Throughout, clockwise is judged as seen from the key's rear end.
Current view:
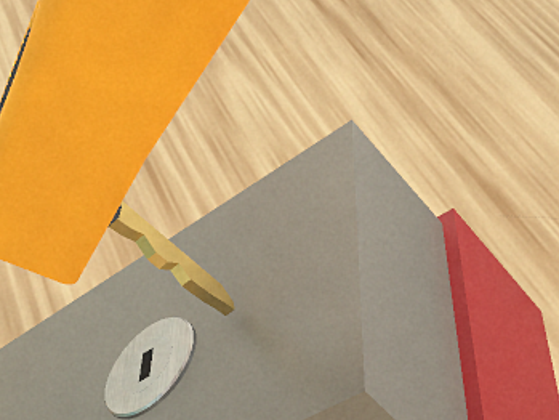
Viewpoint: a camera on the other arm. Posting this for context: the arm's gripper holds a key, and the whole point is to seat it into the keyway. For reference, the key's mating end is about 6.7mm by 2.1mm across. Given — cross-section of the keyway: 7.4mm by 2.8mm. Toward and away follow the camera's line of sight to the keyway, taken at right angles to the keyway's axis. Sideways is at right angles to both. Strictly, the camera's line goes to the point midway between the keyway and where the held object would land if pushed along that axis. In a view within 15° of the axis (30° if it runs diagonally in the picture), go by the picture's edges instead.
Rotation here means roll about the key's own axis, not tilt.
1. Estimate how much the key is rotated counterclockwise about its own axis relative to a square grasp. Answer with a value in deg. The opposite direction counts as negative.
8
